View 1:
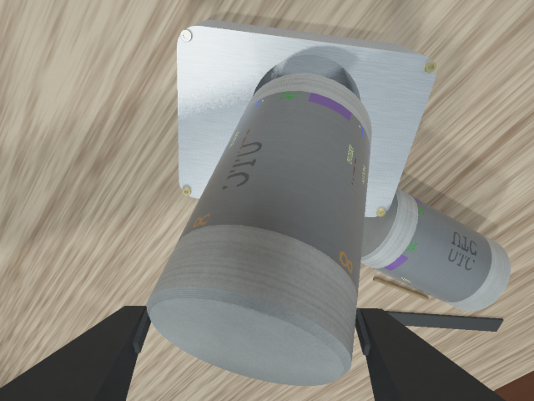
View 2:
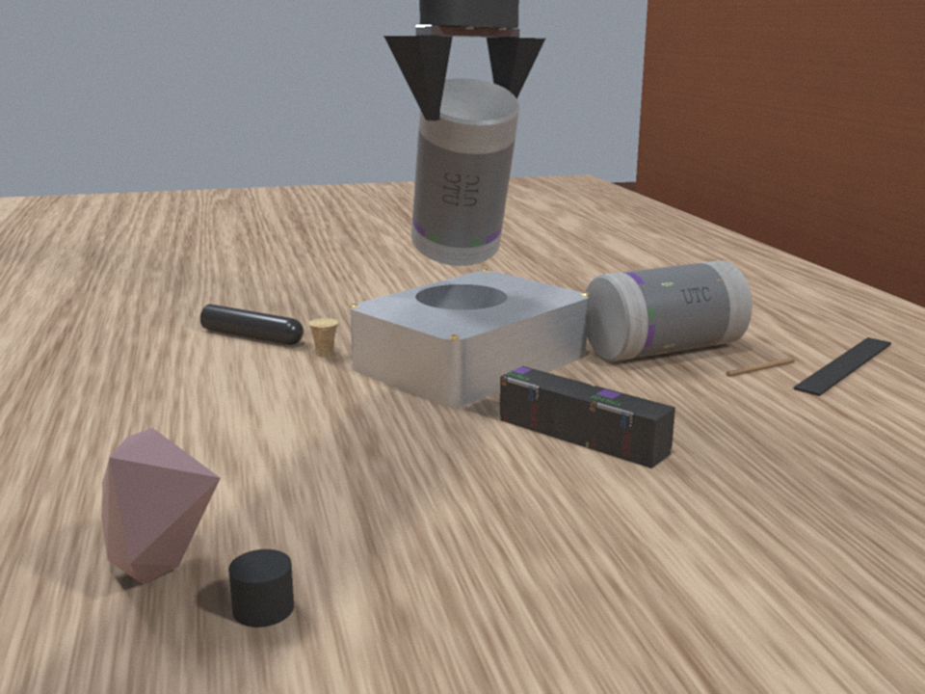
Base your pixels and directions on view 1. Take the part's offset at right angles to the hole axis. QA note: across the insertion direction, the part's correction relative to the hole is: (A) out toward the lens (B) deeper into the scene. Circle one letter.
B
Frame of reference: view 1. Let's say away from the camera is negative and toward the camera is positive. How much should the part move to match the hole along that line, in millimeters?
-4.4 mm
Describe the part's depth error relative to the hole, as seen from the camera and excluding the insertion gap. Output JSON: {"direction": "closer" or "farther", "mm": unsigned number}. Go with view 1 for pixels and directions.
{"direction": "closer", "mm": 4.4}
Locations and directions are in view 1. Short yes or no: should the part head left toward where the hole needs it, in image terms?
No
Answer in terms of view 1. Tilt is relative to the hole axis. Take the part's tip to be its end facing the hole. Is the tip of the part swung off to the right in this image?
Yes.
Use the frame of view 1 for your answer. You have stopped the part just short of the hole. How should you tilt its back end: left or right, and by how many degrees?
Right, 17.3°
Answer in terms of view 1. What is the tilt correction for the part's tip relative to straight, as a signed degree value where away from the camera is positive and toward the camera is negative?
+13.1°
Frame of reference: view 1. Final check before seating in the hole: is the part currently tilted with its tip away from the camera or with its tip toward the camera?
It is tilted with its tip 13.1° toward the camera.
